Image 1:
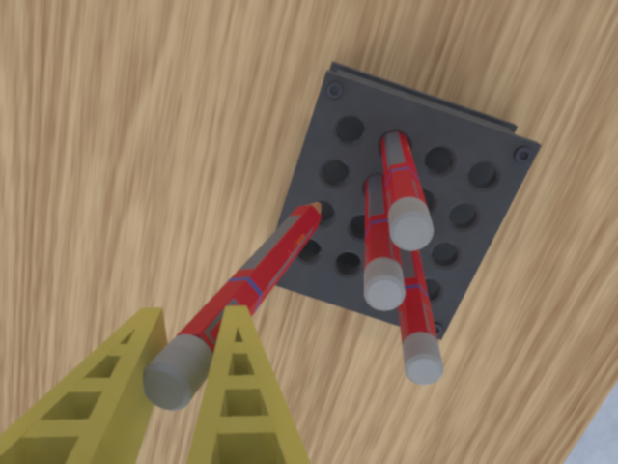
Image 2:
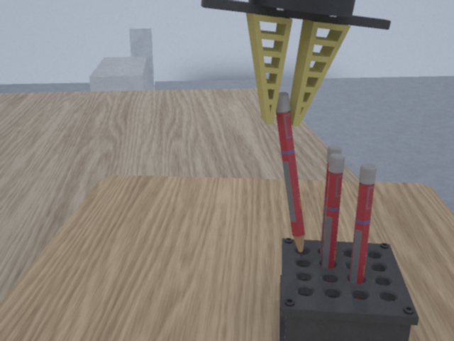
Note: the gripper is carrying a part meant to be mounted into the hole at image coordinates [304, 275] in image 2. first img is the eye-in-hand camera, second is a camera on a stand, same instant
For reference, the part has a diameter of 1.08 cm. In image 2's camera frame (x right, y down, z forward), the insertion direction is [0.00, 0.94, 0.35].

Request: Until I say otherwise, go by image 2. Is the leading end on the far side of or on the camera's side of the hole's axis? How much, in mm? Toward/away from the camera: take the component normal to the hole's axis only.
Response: 8.7 mm to the far side

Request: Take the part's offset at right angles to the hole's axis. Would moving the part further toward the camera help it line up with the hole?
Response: Yes

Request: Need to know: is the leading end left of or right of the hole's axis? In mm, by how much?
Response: 3.0 mm left

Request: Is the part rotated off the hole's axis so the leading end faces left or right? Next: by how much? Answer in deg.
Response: 10° right

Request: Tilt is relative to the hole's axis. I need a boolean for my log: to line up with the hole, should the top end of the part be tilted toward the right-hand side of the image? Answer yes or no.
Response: yes

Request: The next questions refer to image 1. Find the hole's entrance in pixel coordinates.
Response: [321, 214]

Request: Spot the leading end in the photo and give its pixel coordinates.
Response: [320, 202]

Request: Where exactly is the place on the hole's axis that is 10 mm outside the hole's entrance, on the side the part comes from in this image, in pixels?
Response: [319, 222]

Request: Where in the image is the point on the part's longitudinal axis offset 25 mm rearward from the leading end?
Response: [303, 222]

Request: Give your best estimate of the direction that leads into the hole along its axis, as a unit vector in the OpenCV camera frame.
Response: [0.10, -0.39, 0.91]

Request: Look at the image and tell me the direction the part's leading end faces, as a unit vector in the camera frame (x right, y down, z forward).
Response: [0.26, -0.34, 0.91]

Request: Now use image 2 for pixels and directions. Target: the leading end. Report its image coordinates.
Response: [301, 256]

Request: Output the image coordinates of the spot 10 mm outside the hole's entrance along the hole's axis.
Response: [305, 264]

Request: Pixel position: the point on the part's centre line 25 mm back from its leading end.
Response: [297, 226]

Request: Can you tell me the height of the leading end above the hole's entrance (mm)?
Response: 10.9

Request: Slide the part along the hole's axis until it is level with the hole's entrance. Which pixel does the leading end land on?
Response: [300, 269]

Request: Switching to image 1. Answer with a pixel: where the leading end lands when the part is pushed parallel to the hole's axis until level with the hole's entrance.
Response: [322, 193]
